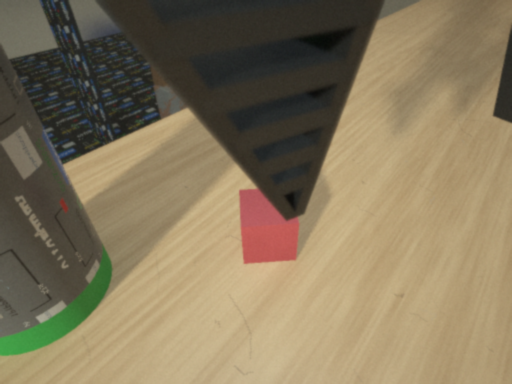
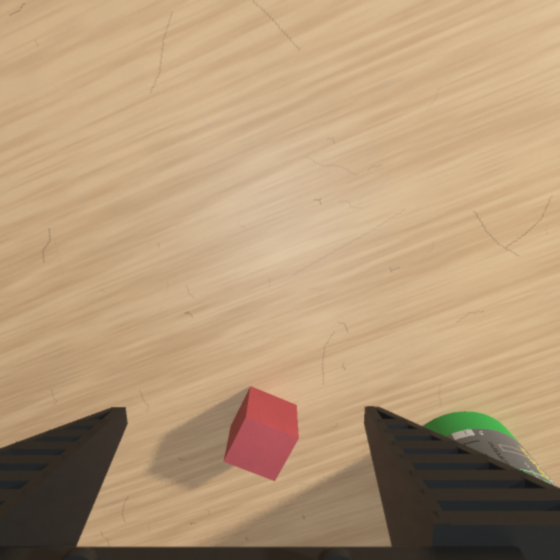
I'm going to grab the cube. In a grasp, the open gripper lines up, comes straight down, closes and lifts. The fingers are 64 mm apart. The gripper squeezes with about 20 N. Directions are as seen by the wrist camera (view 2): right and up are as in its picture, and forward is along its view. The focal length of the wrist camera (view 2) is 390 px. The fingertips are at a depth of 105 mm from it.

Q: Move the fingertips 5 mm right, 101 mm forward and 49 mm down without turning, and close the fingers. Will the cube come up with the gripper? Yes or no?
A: Yes

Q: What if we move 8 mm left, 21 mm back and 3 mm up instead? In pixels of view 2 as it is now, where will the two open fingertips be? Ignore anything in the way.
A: [53, 433] and [350, 432]

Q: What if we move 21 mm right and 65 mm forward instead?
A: [233, 363] and [379, 363]

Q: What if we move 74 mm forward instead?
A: [189, 359] and [329, 359]
